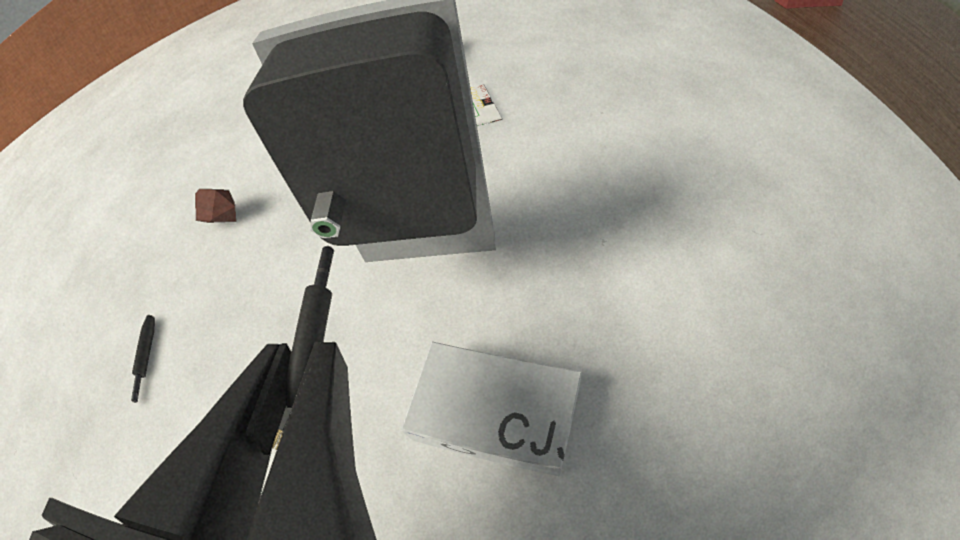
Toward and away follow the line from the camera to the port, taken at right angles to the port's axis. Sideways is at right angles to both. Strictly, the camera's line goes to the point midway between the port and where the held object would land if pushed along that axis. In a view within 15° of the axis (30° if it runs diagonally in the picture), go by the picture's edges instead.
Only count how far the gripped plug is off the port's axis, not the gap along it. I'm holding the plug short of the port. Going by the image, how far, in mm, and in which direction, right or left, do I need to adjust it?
2.3 mm, left
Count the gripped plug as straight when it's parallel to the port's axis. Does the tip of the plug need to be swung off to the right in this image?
No.
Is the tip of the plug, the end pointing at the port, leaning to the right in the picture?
Yes
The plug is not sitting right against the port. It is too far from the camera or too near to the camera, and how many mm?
Too near to the camera, by 1.3 mm.
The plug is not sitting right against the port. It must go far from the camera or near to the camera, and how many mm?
Far from the camera, by 1.3 mm.
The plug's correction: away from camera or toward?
Away from the camera.
